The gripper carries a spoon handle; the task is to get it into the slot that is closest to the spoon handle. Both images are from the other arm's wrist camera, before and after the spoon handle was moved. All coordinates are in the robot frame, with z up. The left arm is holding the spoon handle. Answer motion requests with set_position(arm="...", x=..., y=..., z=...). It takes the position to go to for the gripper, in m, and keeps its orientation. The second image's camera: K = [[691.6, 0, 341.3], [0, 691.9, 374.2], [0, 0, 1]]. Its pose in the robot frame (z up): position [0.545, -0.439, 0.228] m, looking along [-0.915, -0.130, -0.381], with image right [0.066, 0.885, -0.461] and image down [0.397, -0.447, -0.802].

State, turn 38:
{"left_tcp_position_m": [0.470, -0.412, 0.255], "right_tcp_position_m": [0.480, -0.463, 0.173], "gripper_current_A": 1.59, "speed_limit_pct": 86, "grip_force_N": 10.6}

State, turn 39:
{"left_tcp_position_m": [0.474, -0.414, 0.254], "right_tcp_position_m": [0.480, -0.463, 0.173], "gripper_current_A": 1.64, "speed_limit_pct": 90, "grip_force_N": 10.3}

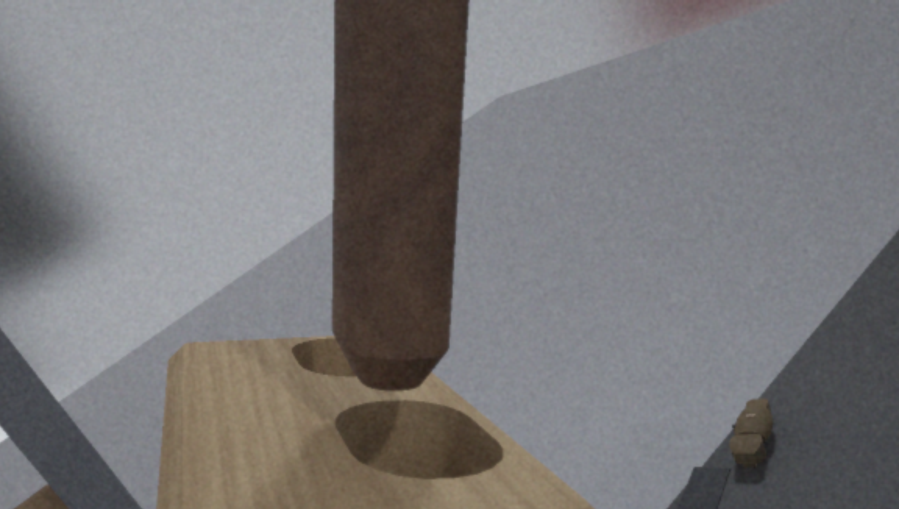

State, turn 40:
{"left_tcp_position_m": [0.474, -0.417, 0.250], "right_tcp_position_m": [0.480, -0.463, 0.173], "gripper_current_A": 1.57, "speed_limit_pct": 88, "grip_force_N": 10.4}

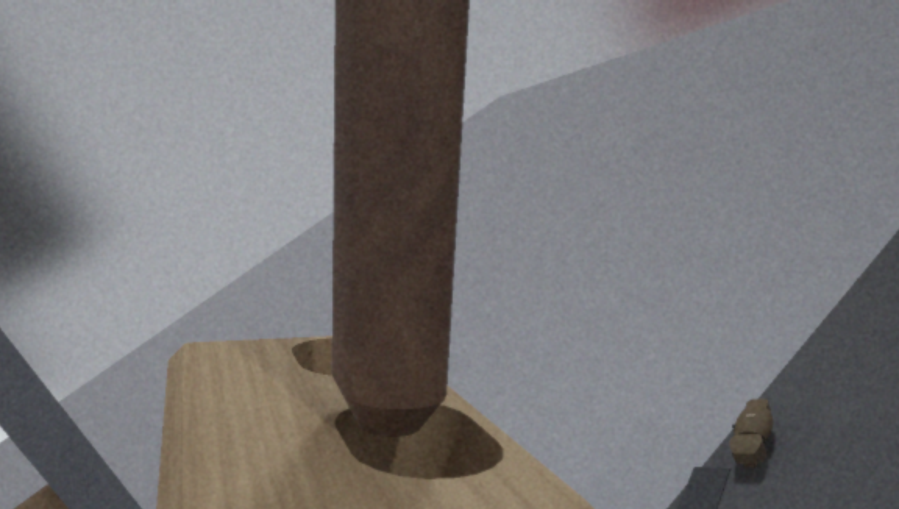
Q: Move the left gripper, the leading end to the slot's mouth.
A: set_position(arm="left", x=0.478, y=-0.415, z=0.249)
